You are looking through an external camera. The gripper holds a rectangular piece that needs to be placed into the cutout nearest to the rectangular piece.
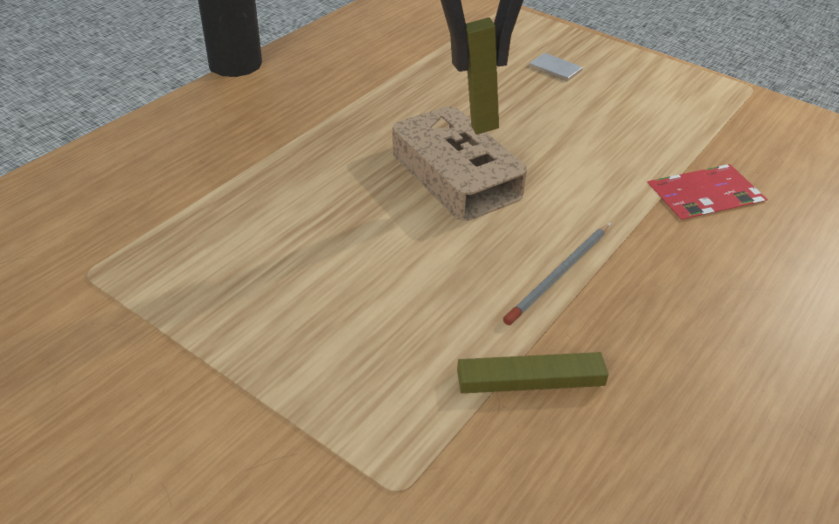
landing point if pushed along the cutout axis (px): [482, 159]
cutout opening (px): [482, 159]

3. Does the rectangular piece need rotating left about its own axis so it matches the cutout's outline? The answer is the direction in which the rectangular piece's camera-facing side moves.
no
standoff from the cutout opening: 31 mm
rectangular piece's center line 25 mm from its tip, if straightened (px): [487, 100]

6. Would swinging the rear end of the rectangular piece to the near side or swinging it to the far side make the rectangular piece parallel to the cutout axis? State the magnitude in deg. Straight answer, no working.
9 degrees to the far side

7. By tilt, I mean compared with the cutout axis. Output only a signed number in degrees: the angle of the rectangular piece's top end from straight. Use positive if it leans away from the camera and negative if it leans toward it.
-9
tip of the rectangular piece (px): [485, 127]

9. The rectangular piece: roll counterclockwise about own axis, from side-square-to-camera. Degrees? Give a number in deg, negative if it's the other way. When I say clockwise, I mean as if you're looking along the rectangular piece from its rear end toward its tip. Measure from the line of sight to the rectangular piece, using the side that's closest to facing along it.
17
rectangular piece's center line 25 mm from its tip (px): [483, 103]
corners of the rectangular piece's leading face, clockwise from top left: [470, 125], [494, 119], [499, 128], [475, 135]
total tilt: 11 degrees
